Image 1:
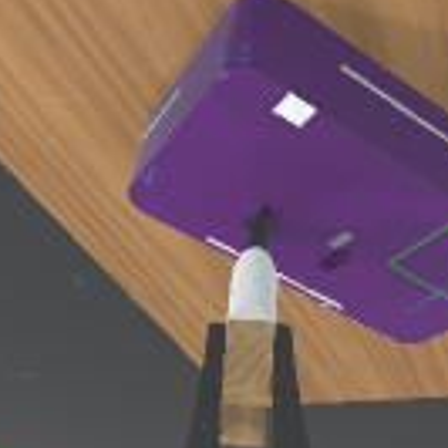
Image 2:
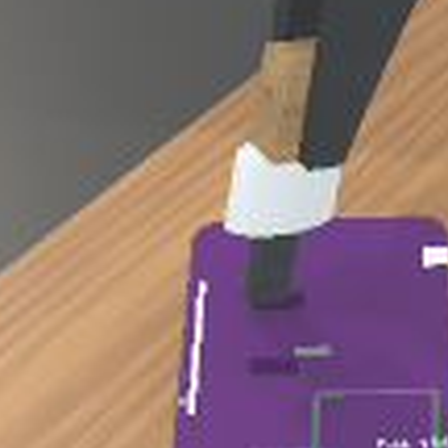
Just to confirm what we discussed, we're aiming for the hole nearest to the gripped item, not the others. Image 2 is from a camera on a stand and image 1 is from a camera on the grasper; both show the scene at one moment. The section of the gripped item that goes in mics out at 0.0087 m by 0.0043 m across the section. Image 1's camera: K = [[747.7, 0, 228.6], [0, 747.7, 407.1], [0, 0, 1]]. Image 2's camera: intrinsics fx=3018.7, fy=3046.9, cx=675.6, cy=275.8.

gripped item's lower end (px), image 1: (258, 232)
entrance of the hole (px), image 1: (263, 221)
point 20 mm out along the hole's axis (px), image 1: (249, 296)
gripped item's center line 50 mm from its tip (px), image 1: (243, 413)
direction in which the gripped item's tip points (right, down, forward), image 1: [0.08, -0.82, 0.57]
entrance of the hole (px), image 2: (278, 299)
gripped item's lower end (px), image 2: (264, 296)
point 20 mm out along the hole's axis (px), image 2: (272, 210)
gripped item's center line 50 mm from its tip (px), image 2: (307, 64)
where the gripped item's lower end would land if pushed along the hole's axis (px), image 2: (264, 302)
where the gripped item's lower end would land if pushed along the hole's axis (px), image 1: (259, 227)
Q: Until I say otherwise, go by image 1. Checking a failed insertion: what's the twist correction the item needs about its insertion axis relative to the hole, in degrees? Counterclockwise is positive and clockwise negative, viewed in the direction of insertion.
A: -33°
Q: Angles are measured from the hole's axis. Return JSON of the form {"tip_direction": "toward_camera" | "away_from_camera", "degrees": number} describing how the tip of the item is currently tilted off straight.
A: {"tip_direction": "away_from_camera", "degrees": 11}
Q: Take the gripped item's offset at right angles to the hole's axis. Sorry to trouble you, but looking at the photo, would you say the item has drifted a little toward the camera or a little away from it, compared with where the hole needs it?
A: away
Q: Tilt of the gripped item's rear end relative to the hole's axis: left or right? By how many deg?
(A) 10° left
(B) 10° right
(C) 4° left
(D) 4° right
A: D
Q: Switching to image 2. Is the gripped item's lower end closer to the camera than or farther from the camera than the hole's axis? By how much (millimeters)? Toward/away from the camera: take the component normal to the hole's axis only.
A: closer, 0.5 mm
